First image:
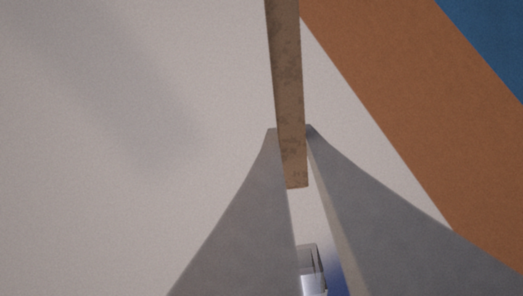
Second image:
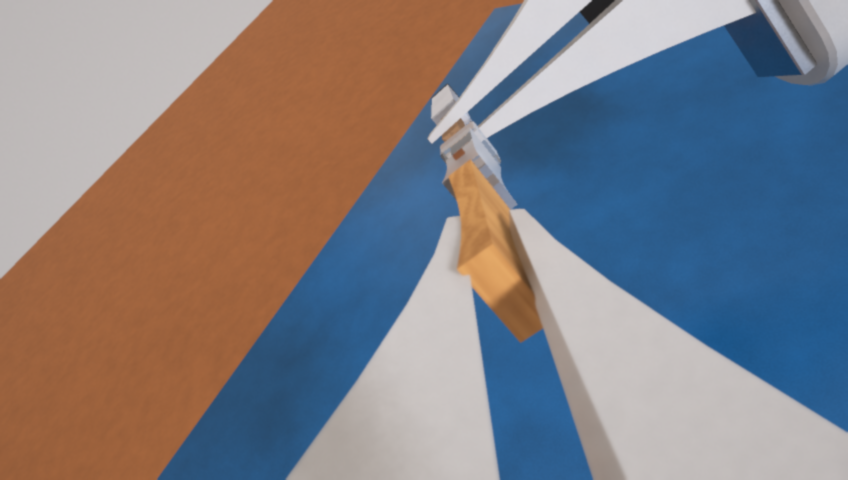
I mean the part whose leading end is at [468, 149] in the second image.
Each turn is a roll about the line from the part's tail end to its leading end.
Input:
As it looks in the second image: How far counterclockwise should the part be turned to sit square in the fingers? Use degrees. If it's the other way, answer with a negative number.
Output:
-31.5
